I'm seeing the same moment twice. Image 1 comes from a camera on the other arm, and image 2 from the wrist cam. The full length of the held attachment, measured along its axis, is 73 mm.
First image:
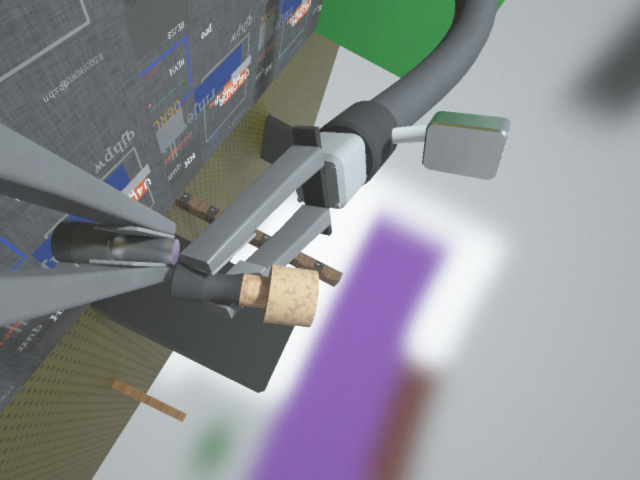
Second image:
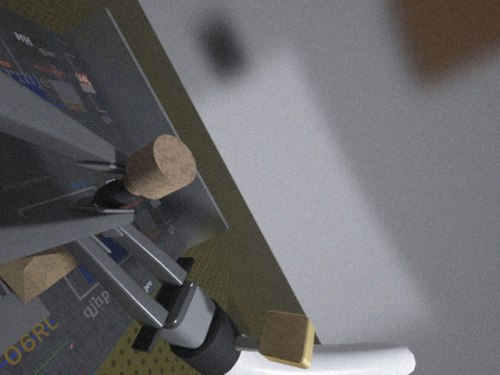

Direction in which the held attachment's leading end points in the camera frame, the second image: [-0.81, 0.34, 0.48]
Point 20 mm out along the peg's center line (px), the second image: [110, 209]
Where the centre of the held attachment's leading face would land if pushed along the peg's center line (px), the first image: [172, 280]
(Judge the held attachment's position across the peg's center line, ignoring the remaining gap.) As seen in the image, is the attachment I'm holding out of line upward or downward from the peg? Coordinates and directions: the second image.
upward
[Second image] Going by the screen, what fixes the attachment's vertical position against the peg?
Bring it lower
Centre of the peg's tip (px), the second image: [93, 215]
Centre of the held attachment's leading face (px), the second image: [107, 199]
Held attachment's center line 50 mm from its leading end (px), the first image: [271, 293]
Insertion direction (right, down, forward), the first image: [-0.98, -0.11, -0.14]
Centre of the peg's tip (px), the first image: [175, 251]
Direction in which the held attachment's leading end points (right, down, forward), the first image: [-0.97, -0.16, -0.19]
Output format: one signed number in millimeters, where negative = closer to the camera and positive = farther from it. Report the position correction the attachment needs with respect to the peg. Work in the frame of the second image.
-13.0
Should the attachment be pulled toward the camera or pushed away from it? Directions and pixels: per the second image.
pulled
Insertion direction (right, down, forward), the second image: [-0.83, 0.27, 0.49]
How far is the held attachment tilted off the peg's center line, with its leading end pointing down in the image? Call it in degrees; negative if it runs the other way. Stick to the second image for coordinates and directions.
4
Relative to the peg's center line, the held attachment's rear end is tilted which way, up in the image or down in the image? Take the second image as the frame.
Up
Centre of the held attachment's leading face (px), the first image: [175, 280]
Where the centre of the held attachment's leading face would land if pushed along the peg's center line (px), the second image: [106, 200]
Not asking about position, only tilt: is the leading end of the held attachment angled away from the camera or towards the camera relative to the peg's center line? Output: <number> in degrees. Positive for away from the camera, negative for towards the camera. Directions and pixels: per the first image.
-3
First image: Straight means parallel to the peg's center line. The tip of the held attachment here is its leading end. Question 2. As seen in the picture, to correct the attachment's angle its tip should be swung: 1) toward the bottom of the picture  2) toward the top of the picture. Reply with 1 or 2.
1
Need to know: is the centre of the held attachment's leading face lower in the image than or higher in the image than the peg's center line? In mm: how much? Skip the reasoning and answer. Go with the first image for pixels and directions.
Lower, 14.6 mm
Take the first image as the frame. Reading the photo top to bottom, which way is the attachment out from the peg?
Toward the bottom
